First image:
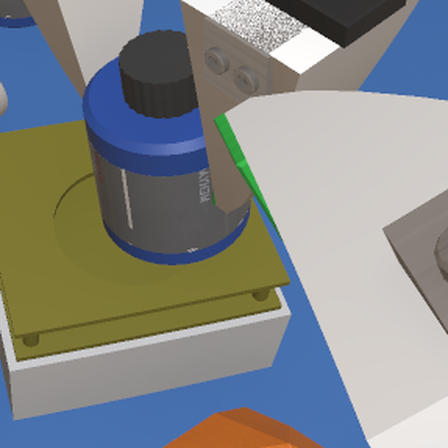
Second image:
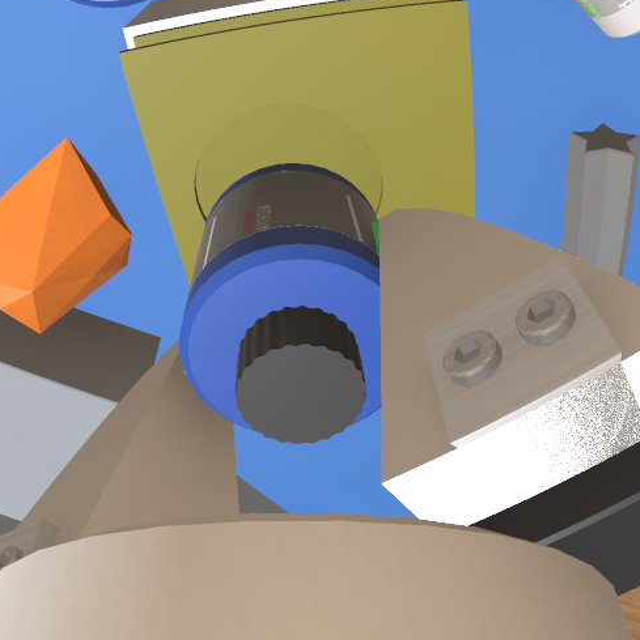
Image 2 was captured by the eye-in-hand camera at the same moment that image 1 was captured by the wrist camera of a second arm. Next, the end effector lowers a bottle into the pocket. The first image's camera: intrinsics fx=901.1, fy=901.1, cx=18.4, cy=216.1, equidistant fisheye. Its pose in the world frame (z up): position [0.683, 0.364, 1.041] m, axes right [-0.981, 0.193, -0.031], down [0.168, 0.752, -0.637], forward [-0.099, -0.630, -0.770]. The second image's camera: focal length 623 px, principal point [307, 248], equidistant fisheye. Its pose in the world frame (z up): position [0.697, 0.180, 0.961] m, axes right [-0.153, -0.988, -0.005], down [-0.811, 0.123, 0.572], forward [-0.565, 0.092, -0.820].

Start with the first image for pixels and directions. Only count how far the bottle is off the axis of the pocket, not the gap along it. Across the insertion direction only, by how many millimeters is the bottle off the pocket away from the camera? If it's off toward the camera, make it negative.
+4 mm
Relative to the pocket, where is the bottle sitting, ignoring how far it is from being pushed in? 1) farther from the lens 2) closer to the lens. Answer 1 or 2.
1
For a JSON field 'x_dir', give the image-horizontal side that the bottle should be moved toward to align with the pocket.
left
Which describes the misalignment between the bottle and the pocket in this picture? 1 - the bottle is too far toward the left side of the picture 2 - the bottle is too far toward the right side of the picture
2
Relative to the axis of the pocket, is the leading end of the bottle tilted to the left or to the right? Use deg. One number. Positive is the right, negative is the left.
9
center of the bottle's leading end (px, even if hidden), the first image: [176, 210]
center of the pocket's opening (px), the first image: [130, 222]
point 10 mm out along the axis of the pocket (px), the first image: [132, 201]
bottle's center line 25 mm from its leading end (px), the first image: [171, 153]
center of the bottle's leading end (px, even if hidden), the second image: [291, 245]
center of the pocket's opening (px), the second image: [288, 190]
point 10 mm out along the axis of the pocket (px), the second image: [286, 211]
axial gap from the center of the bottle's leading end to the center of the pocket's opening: 3 mm
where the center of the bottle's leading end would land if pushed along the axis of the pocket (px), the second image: [292, 237]
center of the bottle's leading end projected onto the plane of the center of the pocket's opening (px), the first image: [174, 217]
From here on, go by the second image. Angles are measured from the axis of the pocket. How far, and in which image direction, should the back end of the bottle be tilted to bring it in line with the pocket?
3° to the left
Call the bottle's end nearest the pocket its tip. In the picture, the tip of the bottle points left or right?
left
